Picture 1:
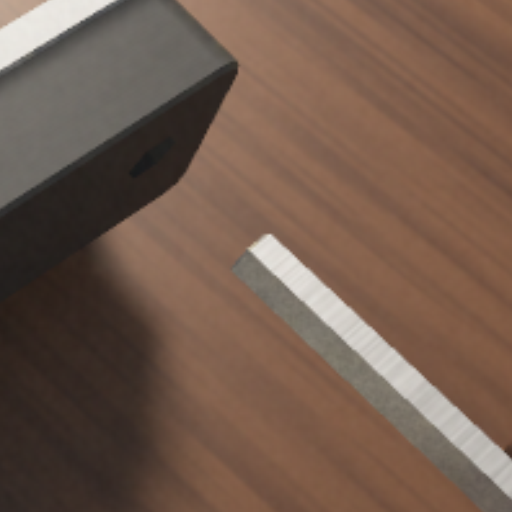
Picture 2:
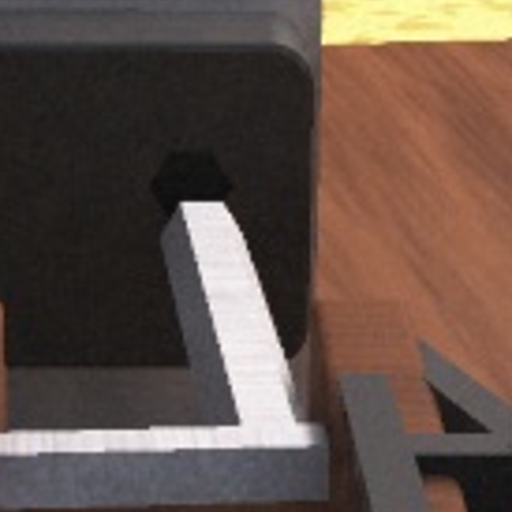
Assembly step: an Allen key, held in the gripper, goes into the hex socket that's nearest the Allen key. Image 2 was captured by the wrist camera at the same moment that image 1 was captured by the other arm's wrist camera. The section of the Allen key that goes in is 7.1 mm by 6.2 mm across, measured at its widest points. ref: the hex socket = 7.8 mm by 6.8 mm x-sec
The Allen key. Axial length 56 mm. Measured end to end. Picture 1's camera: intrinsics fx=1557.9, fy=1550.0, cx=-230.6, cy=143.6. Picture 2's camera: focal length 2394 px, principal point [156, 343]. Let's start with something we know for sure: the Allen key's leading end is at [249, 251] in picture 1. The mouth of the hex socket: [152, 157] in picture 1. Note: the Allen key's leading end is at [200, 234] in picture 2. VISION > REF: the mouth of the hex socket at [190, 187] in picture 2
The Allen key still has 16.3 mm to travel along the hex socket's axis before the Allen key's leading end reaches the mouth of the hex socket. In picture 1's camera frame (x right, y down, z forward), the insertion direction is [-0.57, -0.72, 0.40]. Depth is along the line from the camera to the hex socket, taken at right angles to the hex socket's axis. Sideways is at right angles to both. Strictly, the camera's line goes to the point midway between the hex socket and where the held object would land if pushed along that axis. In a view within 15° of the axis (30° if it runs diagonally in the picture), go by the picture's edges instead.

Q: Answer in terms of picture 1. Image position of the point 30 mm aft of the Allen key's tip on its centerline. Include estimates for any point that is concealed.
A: [451, 442]
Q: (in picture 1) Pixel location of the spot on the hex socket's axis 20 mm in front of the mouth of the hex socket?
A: [266, 280]
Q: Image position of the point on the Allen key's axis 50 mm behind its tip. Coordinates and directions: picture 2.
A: [266, 463]
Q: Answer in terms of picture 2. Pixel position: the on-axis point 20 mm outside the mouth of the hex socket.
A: [193, 255]
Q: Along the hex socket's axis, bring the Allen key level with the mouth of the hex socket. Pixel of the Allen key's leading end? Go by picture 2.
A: [197, 181]
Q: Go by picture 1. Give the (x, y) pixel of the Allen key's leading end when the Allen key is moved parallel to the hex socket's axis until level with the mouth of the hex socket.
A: [157, 152]
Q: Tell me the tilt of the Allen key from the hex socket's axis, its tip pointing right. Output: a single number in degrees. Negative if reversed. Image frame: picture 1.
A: -3.5
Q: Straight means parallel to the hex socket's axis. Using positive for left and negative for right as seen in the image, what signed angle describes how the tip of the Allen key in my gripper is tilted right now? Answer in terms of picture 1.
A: 3.5°
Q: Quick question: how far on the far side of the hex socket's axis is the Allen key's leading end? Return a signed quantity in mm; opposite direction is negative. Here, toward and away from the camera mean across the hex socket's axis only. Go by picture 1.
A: -0.2
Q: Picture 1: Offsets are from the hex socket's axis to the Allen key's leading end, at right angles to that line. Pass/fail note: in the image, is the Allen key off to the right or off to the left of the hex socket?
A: Off to the right
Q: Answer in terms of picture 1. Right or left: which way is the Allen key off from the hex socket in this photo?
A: It's off to the right.
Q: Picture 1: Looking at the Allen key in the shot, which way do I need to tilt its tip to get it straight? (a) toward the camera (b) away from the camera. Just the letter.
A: b
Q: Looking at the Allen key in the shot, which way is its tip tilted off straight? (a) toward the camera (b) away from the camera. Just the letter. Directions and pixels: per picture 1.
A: a
